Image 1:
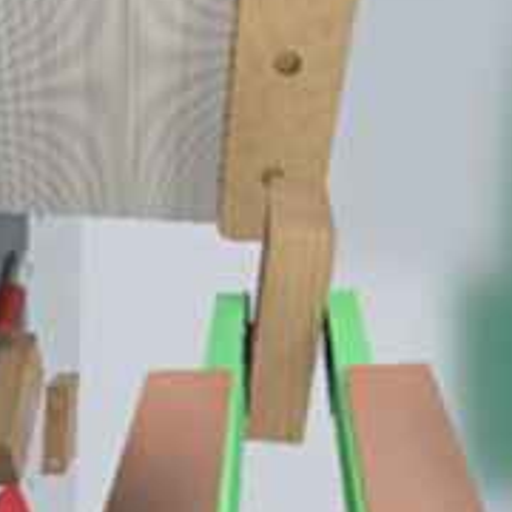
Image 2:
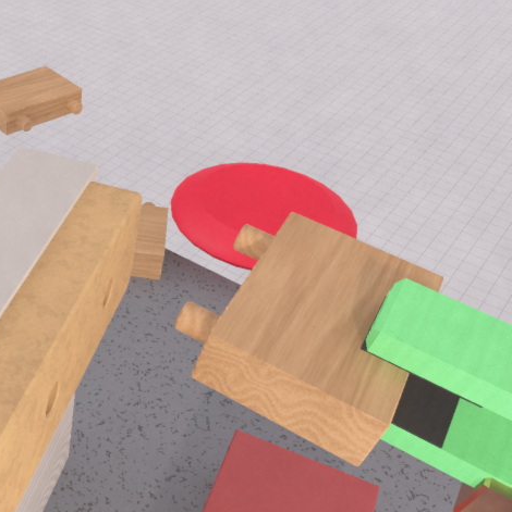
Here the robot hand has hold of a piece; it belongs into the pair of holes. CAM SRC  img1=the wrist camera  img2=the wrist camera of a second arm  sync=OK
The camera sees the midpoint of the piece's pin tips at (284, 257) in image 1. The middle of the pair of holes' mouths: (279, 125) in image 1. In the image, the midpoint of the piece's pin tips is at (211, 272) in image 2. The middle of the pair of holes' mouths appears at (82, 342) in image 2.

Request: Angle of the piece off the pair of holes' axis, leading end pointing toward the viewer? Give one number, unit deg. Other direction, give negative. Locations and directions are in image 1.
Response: -11

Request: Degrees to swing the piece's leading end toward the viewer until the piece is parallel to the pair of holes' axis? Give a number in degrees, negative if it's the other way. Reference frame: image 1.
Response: 11

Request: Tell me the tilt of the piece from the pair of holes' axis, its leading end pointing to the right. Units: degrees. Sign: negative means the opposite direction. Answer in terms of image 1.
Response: 3

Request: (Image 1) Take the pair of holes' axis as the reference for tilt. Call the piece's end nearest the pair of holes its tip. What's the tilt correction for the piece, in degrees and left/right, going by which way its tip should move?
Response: 3° left

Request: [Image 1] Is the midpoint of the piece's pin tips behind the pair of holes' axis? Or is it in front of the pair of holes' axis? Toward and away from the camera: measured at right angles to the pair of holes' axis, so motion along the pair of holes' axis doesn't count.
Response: Behind

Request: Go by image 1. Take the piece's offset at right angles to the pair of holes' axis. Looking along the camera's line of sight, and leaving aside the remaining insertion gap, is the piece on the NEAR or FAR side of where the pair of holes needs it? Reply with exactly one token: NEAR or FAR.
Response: FAR

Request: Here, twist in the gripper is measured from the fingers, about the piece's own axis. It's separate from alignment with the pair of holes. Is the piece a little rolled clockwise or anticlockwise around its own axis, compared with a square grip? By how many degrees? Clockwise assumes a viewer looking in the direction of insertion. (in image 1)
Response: 9° clockwise

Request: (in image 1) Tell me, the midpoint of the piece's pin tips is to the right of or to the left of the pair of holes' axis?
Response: Left

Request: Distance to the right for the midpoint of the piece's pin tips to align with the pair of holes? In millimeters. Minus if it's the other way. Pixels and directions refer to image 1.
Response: 6.6
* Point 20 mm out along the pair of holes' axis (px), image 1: (284, 151)
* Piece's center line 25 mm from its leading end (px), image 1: (285, 293)
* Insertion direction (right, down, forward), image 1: [-0.09, -0.52, 0.85]
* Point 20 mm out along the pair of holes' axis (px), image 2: (156, 366)
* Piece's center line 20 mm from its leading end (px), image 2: (279, 305)
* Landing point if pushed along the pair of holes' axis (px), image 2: (127, 249)
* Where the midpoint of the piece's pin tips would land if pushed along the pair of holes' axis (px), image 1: (278, 218)
